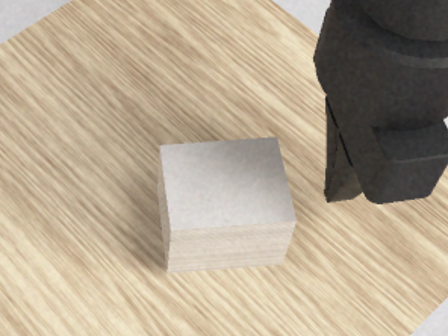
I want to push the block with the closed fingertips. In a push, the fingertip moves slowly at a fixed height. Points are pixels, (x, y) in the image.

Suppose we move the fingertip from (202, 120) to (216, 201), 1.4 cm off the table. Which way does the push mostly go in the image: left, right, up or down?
down

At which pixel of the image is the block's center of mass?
(221, 205)

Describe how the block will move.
It slides along with almost no turn.
